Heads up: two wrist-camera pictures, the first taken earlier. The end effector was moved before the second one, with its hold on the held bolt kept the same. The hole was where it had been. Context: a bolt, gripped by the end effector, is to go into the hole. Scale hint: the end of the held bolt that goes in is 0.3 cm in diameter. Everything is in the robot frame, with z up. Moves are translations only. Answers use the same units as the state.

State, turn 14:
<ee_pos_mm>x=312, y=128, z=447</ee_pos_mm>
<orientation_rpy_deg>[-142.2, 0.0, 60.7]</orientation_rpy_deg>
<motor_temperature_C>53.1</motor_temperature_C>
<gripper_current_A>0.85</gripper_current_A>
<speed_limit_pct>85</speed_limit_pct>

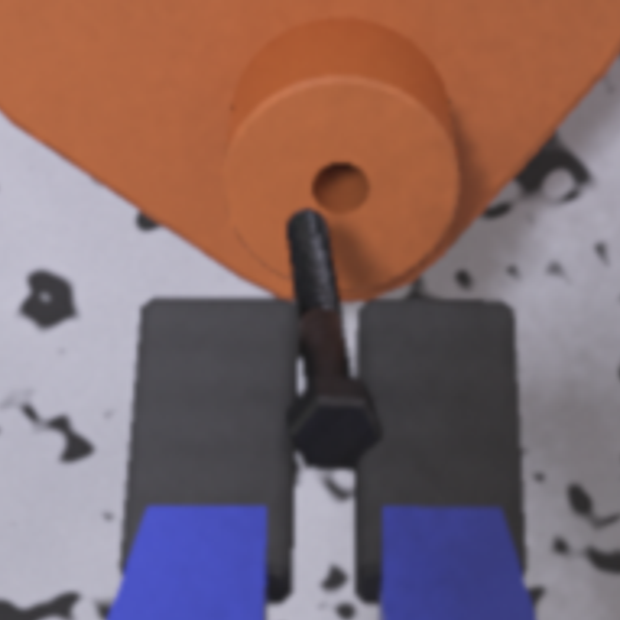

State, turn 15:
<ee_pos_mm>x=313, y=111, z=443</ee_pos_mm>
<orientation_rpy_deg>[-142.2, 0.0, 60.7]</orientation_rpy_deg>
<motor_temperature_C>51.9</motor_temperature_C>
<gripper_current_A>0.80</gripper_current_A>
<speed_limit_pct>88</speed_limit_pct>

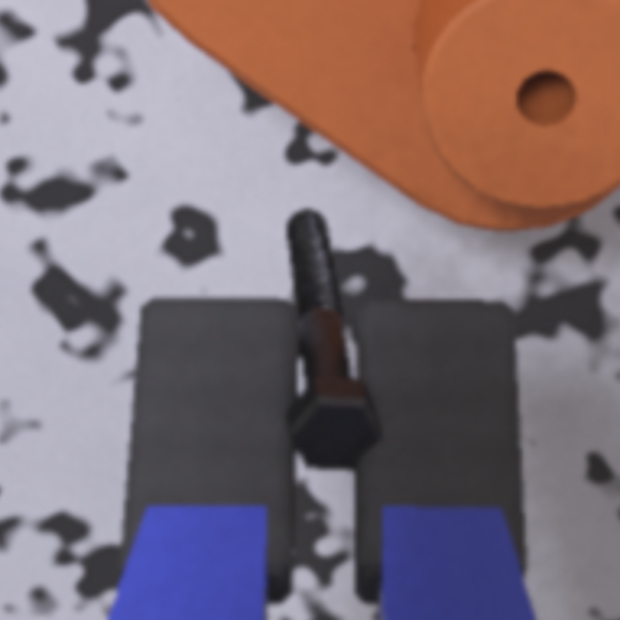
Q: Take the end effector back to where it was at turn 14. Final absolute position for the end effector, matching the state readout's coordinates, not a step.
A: x=312, y=128, z=447

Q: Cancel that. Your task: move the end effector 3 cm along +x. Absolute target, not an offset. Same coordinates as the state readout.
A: x=343, y=111, z=443
